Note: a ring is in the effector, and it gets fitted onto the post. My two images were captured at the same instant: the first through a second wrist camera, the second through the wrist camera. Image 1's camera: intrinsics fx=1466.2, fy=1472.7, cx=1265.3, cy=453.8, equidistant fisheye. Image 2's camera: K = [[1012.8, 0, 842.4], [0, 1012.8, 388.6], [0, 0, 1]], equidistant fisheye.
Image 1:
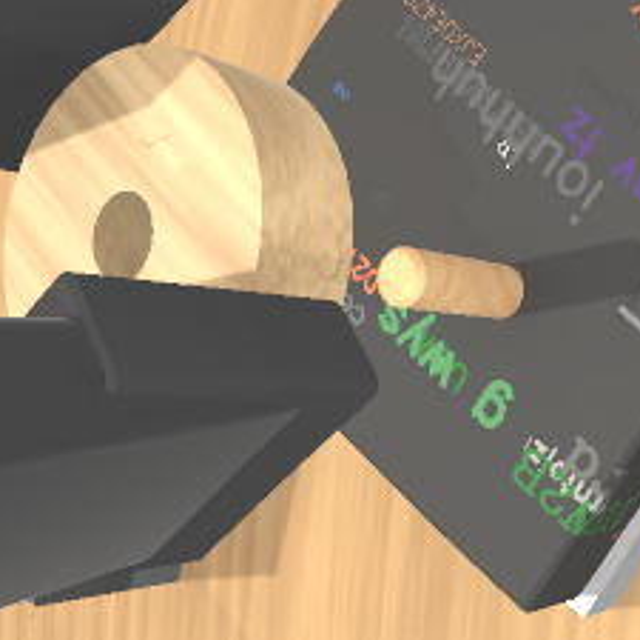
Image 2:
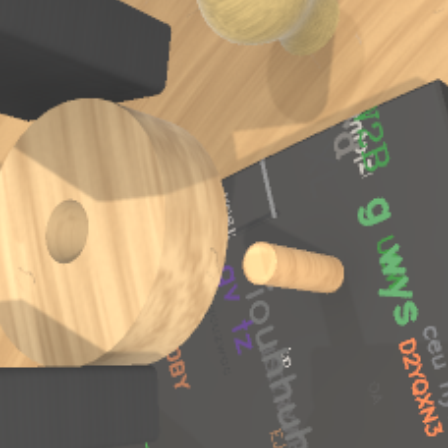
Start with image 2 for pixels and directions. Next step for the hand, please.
It's lined up and straight, so slide it straight on.
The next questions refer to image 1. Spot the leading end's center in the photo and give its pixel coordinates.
(219, 250)
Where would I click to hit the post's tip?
(398, 276)
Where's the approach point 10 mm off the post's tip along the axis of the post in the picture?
(350, 269)
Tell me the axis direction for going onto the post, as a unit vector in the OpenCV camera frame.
[-0.02, -0.03, 1.00]
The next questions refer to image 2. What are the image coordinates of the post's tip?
(257, 262)
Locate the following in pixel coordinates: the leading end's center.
(133, 242)
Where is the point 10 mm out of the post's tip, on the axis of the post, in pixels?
(224, 257)
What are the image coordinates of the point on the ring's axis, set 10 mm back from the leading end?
(87, 234)
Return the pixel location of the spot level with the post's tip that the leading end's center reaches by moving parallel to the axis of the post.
(257, 262)
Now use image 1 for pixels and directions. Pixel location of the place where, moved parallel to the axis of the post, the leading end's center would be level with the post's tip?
(397, 276)
